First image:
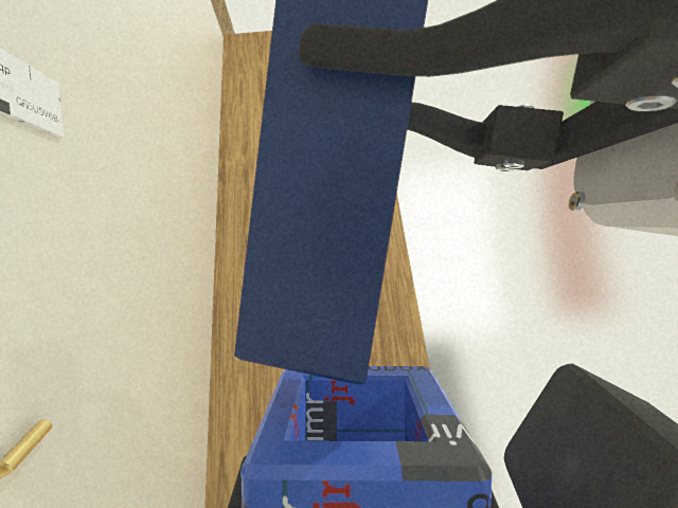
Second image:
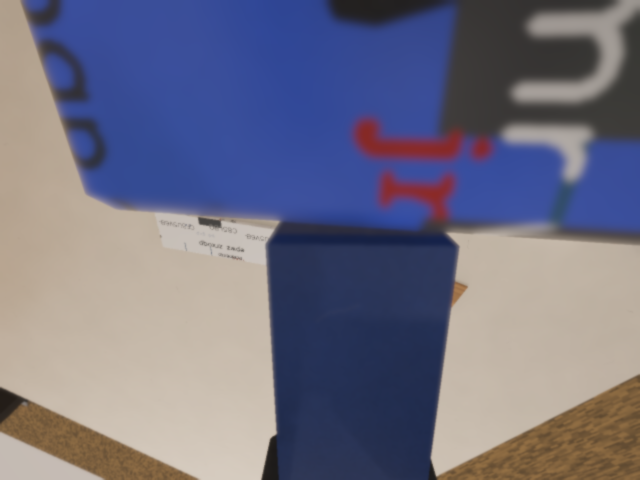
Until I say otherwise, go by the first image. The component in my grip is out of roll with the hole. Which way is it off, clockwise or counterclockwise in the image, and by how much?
Clockwise, by 7.3°.

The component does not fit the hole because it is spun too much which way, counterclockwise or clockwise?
clockwise

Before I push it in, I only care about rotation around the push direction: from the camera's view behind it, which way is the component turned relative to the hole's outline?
Clockwise

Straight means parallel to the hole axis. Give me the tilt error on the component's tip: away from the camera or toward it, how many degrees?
Away from the camera, 1.8°

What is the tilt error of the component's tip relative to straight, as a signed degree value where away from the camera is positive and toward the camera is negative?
+1.8°

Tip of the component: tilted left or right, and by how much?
Left by 8.5°

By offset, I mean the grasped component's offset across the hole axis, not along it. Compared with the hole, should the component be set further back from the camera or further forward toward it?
Further forward

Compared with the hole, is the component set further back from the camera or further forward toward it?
Further back

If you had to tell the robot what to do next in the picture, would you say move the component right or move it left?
I'd say move it right.

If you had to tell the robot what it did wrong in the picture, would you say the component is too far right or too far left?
I'd say it's too far left.
